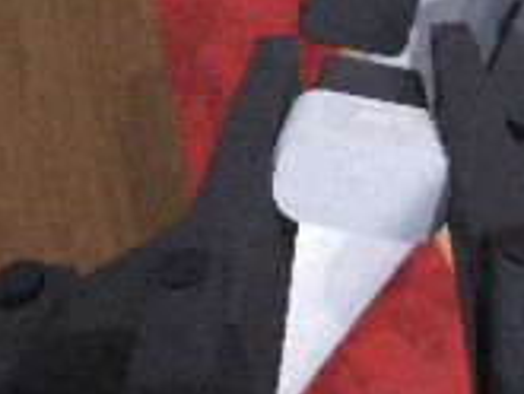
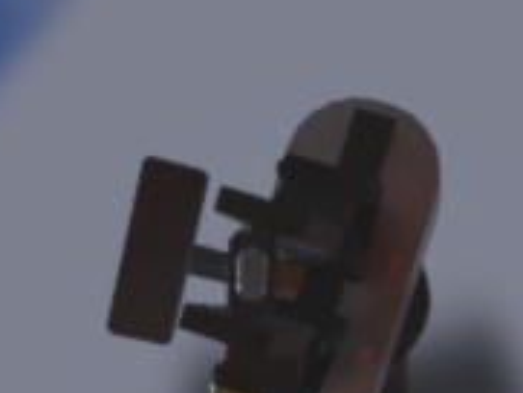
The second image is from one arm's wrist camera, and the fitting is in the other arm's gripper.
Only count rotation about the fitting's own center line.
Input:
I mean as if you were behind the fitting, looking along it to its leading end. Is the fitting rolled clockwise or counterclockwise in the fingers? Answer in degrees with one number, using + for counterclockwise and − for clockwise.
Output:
-15
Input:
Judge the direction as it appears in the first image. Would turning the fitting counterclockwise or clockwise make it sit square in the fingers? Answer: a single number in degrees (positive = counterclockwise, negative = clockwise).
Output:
+15
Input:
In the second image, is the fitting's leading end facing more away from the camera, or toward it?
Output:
toward
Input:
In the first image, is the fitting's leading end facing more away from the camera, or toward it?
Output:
away
